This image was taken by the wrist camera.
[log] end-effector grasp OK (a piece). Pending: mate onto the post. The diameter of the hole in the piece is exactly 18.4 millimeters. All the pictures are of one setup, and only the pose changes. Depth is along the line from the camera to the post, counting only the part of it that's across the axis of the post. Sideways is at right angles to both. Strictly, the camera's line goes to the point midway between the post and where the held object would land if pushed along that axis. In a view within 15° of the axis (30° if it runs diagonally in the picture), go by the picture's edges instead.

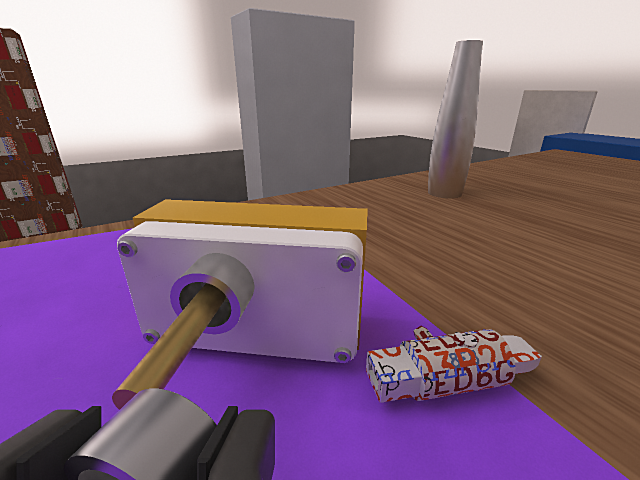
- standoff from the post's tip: 6 mm

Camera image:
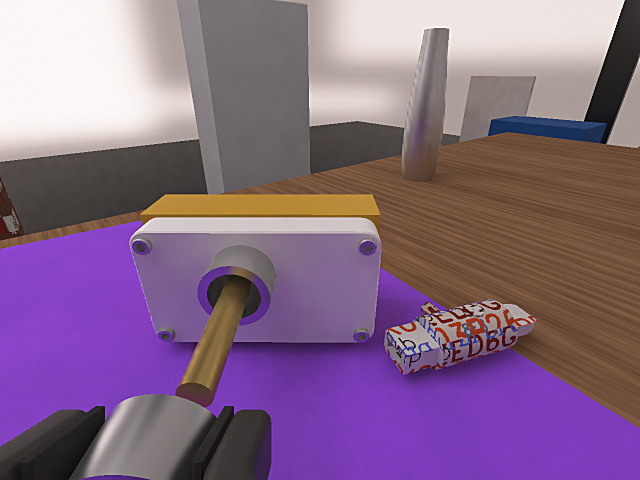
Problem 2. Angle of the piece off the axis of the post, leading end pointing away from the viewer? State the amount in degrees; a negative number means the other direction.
+0.2
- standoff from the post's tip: 9 mm

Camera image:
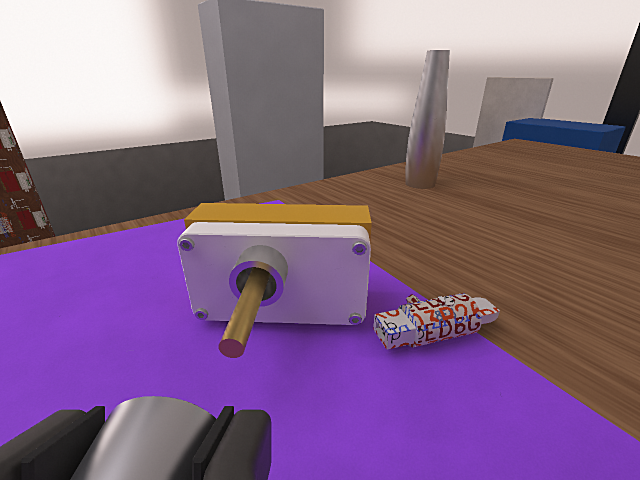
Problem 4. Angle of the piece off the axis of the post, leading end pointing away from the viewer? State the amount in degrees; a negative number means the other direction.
-1.3
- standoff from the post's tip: 42 mm

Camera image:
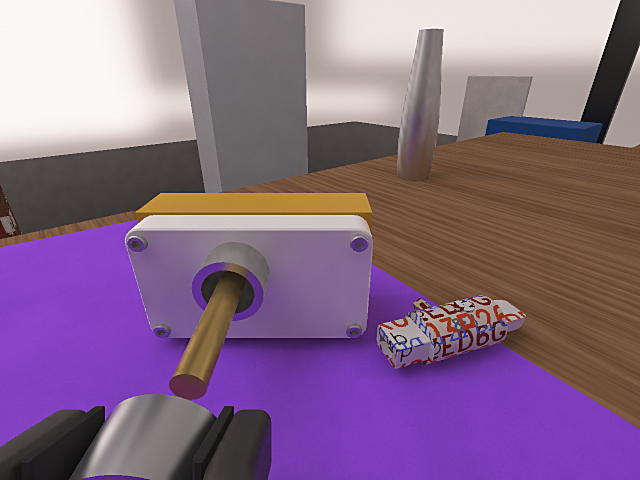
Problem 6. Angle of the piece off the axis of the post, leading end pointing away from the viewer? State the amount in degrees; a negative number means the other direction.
0.0
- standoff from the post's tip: 12 mm
